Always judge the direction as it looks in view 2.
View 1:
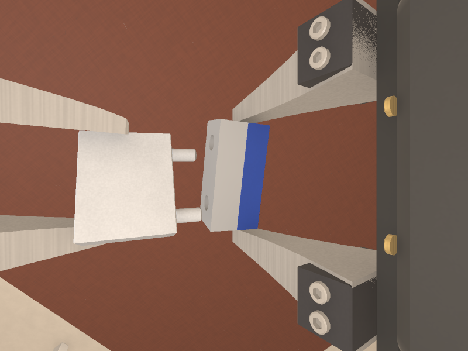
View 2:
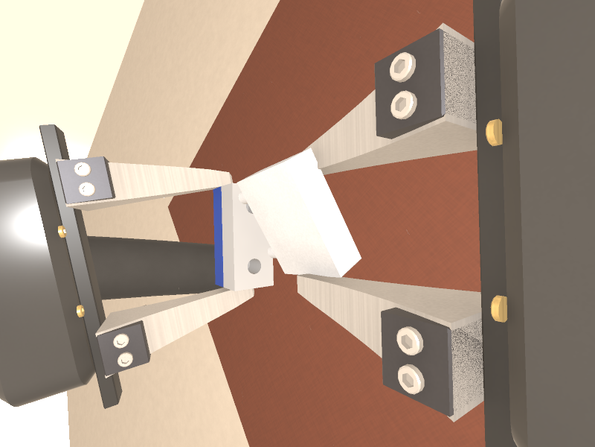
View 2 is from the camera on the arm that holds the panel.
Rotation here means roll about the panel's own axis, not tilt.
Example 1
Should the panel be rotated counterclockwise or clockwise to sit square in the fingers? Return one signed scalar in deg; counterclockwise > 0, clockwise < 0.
-28
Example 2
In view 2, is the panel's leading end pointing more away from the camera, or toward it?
away
